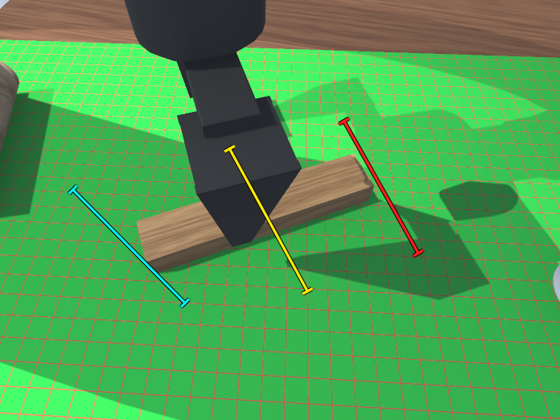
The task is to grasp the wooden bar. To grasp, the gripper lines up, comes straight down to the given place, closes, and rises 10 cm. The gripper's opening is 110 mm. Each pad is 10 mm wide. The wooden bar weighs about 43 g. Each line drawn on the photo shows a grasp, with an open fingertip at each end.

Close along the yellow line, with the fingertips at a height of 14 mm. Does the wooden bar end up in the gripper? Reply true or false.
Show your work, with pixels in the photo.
Open fingertips: (229, 148) and (307, 291)
Way in: clear.
The fingers overlap it by 4 mm from their tips.
Width at the pads: 28 mm
Once gripped, the pads press on it head-on.
Weight: about 43 g
Center of mass: (259, 210), 1 mm horizontally from the middle of where it's gripped
The pads can hold that.
Answer: true
